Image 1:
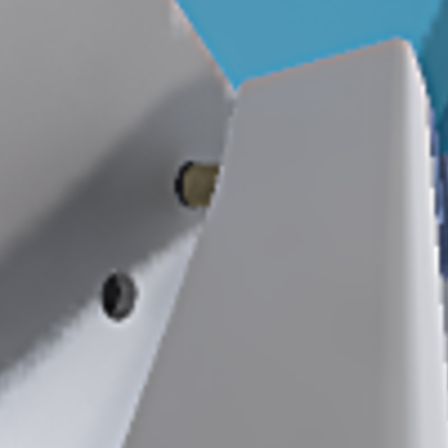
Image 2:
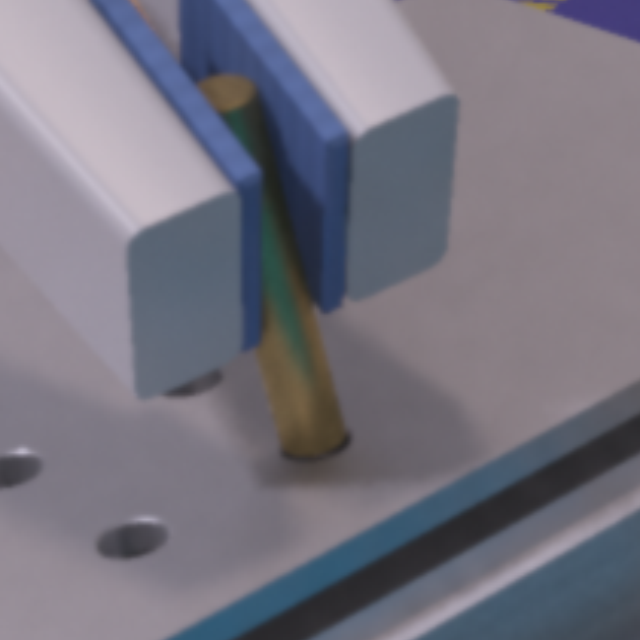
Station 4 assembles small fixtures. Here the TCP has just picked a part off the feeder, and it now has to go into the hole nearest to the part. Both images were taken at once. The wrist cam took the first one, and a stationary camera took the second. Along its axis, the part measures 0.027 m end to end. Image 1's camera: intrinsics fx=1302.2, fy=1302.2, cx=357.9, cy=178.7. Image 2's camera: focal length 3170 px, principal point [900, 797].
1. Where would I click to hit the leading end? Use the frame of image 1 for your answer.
[194, 185]
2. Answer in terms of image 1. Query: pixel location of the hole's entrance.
[192, 184]
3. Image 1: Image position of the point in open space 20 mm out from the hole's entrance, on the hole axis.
[341, 189]
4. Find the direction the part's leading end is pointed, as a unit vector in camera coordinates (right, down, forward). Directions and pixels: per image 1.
[-0.86, -0.02, 0.51]
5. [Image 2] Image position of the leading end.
[313, 439]
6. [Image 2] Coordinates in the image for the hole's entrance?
[315, 442]
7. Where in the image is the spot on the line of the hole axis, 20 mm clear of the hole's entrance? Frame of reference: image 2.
[253, 177]
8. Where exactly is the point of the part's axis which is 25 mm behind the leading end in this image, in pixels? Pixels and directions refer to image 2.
[227, 118]
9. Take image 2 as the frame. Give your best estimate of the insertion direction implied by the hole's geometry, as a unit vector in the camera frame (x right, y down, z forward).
[0.09, 0.80, 0.59]
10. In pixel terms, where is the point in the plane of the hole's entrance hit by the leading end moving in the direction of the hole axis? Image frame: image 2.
[314, 442]
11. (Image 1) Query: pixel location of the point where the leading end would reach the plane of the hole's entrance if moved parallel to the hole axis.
[192, 185]
